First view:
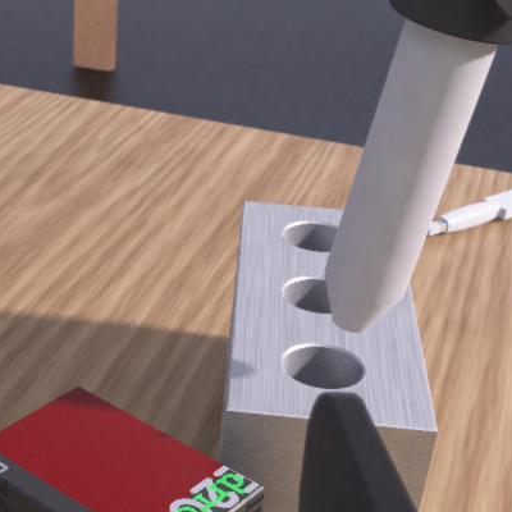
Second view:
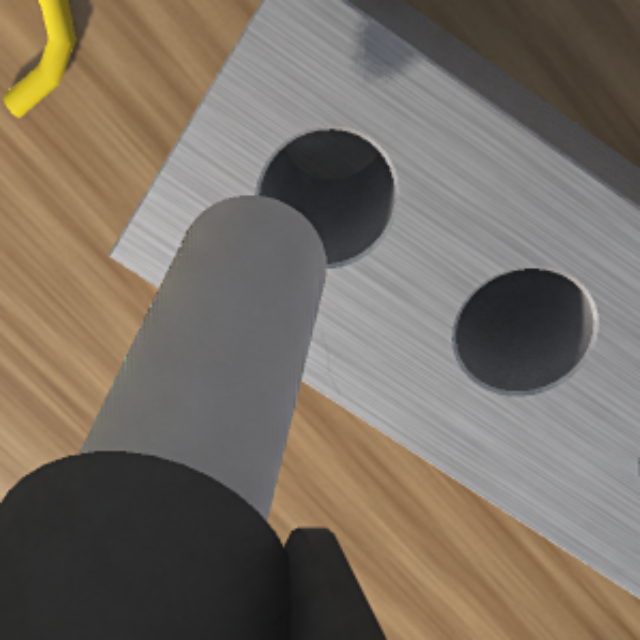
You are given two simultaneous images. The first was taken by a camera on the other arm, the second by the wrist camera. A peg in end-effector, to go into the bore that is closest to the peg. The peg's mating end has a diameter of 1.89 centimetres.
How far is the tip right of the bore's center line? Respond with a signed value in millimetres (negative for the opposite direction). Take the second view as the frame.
-7.7

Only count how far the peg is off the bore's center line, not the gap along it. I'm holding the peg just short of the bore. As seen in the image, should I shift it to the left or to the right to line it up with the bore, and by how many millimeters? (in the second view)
To the right, 7.7 mm

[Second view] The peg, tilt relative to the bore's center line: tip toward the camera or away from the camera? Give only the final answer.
toward

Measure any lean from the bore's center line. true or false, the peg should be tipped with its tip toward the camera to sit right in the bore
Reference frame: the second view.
false

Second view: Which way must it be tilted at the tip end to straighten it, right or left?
left
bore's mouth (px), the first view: [323, 365]
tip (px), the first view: [349, 323]
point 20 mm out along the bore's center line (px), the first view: [334, 294]
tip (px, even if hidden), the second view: [265, 229]
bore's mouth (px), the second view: [326, 199]
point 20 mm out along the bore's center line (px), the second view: [321, 241]
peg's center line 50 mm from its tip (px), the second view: [190, 437]
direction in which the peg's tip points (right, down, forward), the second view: [0.26, -0.62, 0.74]
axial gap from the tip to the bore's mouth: 16.5 mm
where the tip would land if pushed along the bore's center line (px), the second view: [273, 196]
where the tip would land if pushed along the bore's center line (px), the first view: [339, 381]
